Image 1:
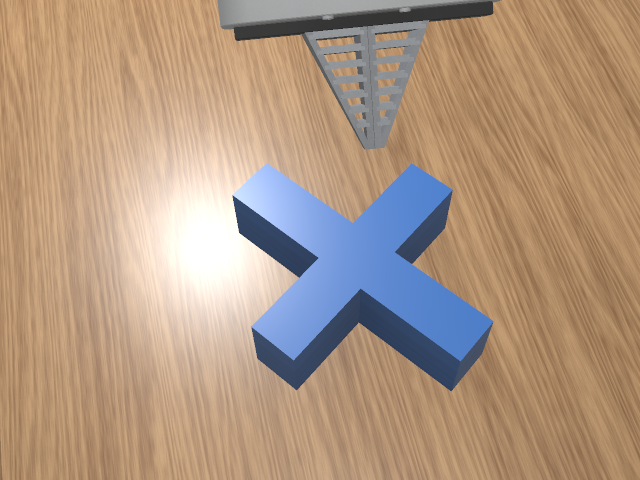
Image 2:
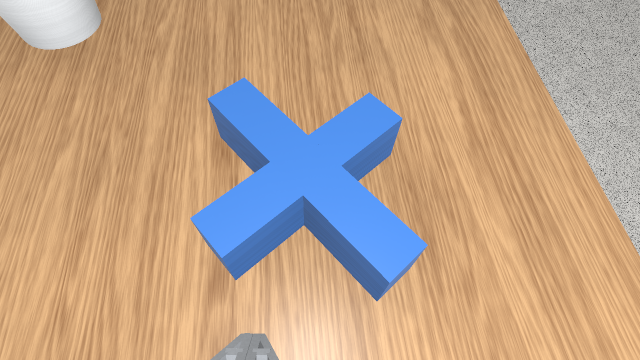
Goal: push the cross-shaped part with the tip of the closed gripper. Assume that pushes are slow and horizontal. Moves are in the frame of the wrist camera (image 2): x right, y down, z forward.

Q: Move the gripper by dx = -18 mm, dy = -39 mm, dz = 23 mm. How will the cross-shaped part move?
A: It slides, and turns clockwise by about 20° (seen from above).

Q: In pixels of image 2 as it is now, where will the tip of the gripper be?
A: (223, 231)

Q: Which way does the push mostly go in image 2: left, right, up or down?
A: up

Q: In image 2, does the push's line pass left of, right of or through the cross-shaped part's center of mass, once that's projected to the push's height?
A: Left of it

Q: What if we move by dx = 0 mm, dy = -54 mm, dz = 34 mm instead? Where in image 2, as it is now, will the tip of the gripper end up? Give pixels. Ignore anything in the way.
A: (266, 197)
